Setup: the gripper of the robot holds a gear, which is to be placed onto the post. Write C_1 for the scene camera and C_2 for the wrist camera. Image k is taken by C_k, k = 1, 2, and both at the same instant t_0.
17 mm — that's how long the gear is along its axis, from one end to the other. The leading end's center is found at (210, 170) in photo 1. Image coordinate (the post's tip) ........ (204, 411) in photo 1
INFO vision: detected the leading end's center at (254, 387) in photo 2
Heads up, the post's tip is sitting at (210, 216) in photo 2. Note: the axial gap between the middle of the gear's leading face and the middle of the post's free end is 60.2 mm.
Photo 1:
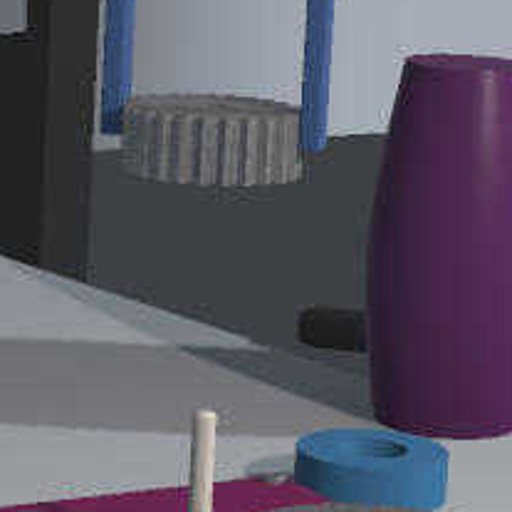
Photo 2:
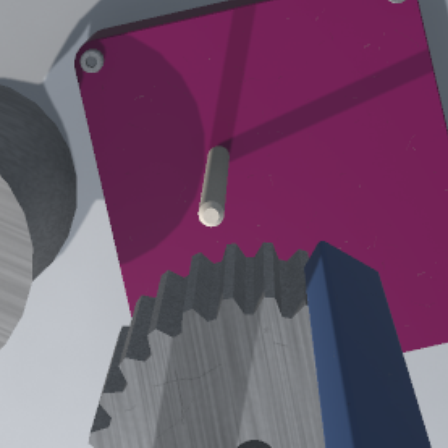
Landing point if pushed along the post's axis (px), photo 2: (255, 222)
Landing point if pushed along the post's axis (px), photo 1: (198, 401)
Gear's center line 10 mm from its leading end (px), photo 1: (213, 131)
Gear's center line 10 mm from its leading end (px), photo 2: (254, 431)
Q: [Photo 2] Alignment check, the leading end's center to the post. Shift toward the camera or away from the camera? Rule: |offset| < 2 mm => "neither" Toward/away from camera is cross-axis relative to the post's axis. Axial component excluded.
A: neither
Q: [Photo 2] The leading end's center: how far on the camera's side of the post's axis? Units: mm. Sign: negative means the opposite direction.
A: -1
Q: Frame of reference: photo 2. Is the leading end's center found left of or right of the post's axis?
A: Right
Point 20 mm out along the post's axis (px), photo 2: (205, 257)
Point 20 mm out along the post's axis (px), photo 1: (208, 334)
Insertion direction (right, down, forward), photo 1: [-0.06, 0.98, 0.17]
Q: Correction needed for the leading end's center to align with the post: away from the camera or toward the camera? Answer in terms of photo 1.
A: Toward
